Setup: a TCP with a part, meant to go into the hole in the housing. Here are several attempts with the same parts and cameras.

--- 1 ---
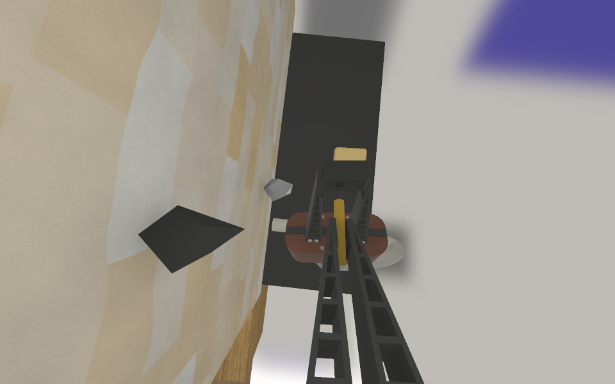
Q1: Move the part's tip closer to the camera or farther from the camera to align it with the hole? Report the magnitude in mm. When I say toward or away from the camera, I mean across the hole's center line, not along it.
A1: 2 mm closer

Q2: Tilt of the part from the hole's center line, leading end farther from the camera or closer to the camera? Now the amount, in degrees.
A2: 2° closer
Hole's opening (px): (338, 184)
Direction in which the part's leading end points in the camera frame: [0.04, -0.91, 0.42]
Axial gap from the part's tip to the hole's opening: 12 mm

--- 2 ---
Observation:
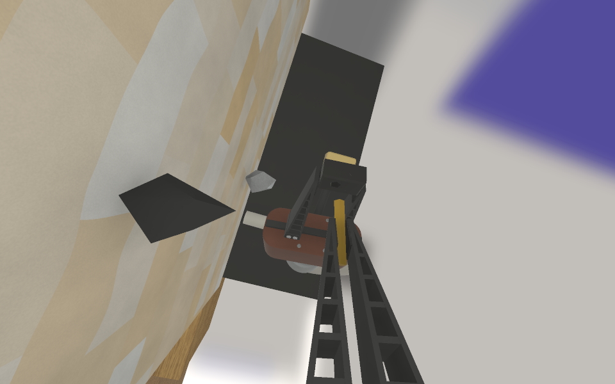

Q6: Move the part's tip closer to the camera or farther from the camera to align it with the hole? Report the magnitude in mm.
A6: 0 mm

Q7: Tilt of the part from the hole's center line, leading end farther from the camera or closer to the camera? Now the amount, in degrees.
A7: 1° closer
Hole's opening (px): (335, 184)
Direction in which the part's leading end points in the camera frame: [0.05, -0.88, 0.47]
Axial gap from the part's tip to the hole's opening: 14 mm

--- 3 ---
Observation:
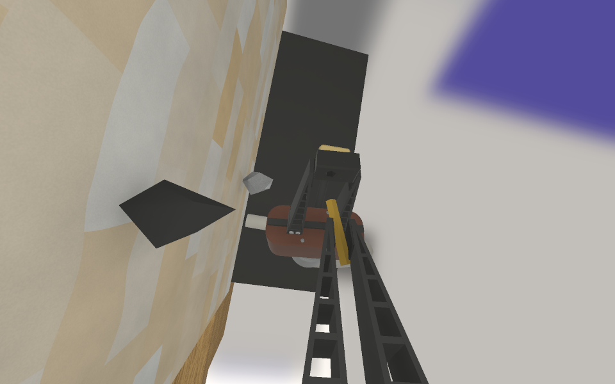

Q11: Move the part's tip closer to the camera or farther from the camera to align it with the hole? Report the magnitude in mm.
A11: 0 mm

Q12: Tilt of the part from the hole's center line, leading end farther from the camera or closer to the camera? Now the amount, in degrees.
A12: 4° closer
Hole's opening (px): (330, 173)
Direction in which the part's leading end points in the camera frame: [-0.17, -0.89, 0.42]
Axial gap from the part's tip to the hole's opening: 23 mm

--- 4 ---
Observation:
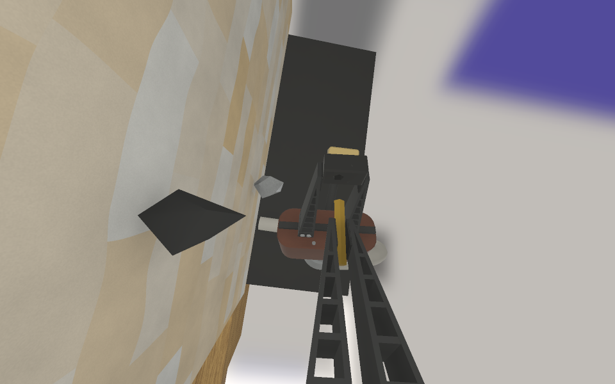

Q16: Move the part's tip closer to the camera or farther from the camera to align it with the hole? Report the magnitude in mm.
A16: 0 mm

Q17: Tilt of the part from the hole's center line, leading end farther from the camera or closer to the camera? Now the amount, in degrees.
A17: 0°
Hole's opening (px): (338, 177)
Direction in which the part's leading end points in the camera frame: [0.05, -0.88, 0.47]
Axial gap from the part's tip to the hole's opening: 21 mm

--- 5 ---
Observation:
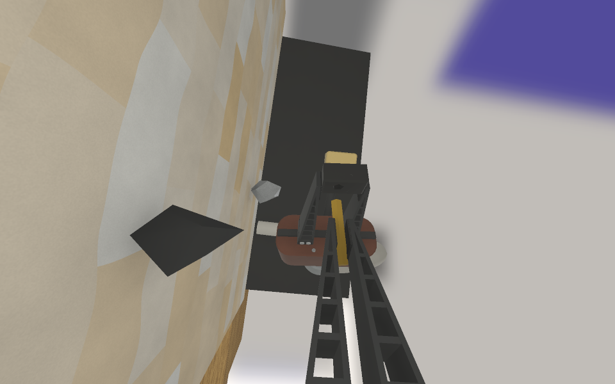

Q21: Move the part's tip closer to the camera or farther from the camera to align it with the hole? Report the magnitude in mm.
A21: 0 mm
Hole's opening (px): (338, 187)
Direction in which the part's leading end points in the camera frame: [-0.02, -0.88, 0.47]
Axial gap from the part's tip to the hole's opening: 12 mm

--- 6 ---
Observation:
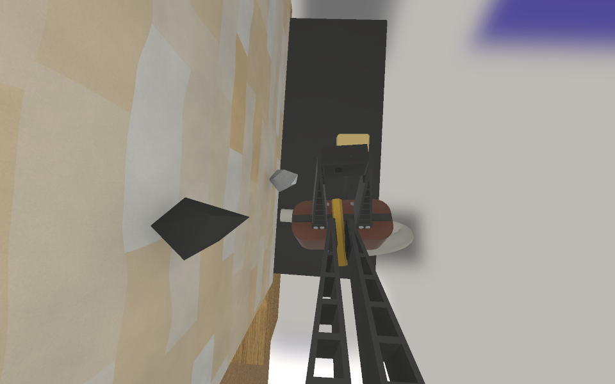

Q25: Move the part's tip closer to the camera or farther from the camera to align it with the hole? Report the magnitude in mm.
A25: 1 mm closer

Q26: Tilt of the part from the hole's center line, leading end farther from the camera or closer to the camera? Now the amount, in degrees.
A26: 8° closer
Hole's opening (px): (338, 170)
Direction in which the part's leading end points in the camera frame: [-0.04, -0.96, 0.29]
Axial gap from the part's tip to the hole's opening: 24 mm

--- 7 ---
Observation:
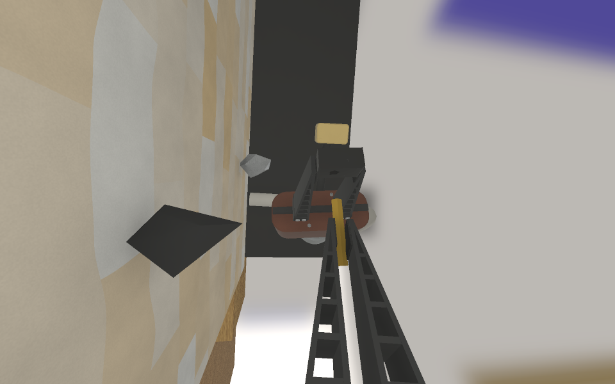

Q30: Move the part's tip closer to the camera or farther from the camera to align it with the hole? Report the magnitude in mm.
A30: 0 mm

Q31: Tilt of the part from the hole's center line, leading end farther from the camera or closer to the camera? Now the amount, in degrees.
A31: 0°
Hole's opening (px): (333, 172)
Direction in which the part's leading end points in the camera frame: [-0.04, -0.95, 0.30]
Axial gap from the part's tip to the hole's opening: 21 mm

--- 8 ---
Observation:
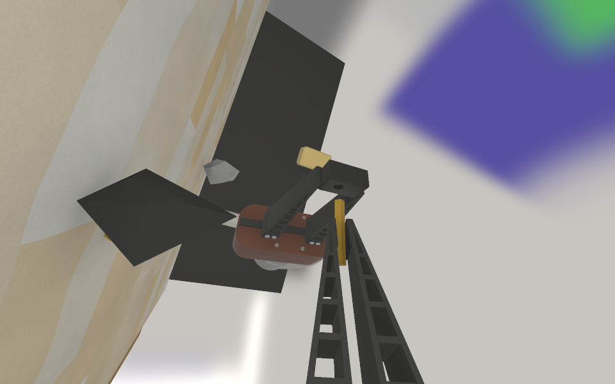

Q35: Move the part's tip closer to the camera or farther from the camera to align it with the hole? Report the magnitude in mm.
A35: 2 mm closer

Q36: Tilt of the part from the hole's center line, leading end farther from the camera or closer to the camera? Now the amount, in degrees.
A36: 1° closer
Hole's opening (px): (338, 187)
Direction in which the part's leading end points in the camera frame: [0.06, -0.89, 0.45]
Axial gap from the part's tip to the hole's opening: 11 mm
